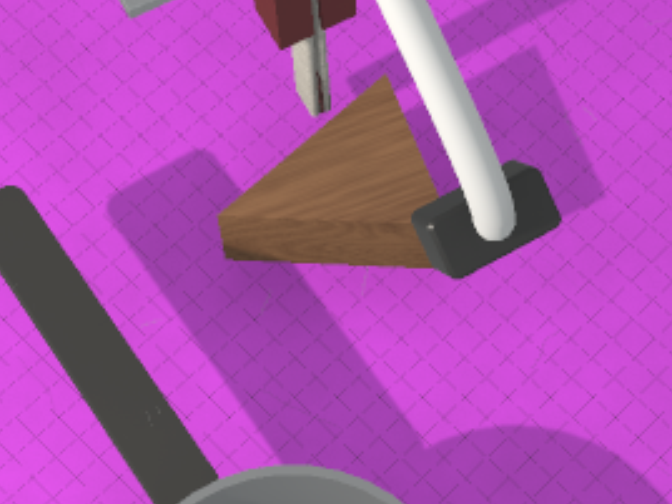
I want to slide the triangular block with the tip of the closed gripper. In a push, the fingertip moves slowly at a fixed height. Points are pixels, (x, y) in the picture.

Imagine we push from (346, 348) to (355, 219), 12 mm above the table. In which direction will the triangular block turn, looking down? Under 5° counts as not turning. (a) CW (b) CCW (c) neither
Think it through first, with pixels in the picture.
In the picture, it goes mostly up.
The center of mass is at (353, 193). Projected to the push's height, it's at (353, 201).
The push's line passes through the center of mass.
Pushing up, through the center of mass, slides it with almost no turn.
Answer: c
